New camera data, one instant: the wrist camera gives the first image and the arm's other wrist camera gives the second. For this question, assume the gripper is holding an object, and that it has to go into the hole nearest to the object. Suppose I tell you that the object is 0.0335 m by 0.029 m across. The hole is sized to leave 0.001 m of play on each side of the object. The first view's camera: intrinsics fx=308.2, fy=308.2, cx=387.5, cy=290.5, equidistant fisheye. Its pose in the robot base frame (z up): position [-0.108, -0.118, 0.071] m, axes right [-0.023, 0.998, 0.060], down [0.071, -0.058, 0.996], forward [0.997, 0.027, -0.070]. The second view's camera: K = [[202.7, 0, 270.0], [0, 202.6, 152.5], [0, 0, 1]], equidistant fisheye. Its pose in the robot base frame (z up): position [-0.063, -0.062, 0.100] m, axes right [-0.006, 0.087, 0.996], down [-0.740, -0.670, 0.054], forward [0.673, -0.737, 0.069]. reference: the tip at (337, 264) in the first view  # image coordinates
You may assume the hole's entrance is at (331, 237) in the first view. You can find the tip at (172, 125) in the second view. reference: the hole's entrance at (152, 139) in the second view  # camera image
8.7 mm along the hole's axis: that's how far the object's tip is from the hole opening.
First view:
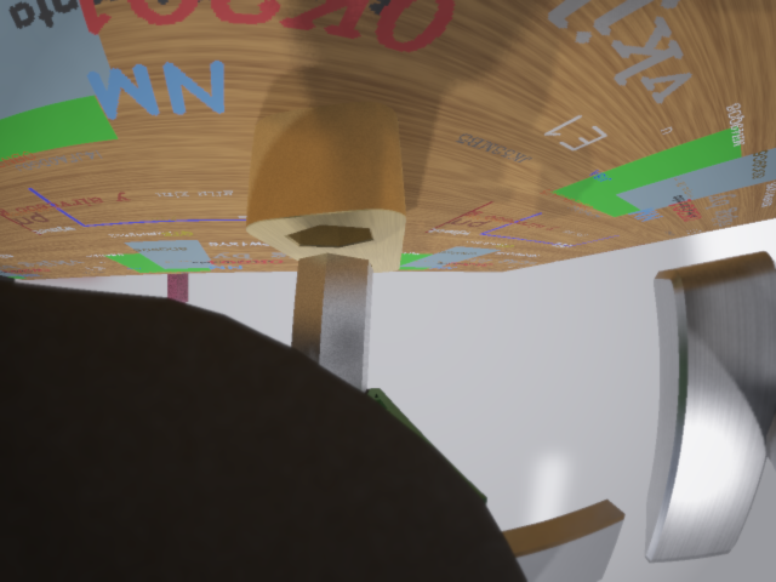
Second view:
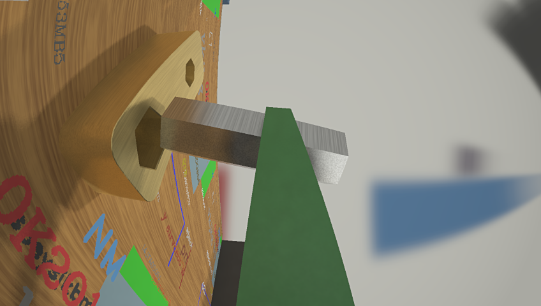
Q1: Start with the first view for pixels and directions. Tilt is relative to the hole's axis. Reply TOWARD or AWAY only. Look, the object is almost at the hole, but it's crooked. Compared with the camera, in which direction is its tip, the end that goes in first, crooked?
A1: AWAY
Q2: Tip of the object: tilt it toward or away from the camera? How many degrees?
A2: Toward, 5°
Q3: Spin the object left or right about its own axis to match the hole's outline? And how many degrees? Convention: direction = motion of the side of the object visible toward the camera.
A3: 3° right
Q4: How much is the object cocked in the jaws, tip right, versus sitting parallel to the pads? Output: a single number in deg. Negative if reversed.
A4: 6
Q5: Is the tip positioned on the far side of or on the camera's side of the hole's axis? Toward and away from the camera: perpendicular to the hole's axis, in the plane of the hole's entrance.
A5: Far side
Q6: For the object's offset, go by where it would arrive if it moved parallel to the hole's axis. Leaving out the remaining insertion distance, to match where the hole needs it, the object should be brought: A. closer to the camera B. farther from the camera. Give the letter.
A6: A
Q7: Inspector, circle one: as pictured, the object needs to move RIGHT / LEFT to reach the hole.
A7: Left
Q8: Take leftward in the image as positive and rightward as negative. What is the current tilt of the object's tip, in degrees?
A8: -7°
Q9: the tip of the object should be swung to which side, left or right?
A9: left
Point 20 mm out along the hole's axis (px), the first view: (333, 288)
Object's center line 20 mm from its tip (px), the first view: (333, 311)
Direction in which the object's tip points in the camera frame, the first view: [0.04, -0.98, 0.18]
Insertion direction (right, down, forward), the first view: [-0.06, -1.00, 0.07]
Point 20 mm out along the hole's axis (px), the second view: (184, 141)
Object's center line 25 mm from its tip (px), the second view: (212, 133)
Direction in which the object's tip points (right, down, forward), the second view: [-0.98, -0.21, -0.07]
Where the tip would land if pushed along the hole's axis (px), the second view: (159, 124)
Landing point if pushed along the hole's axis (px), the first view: (336, 244)
